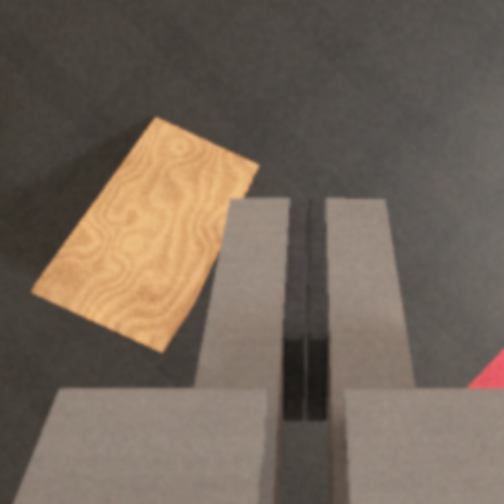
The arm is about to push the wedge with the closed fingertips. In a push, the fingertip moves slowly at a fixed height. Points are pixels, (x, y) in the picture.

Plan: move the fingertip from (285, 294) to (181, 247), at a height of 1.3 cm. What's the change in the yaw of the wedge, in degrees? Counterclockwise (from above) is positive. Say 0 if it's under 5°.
0
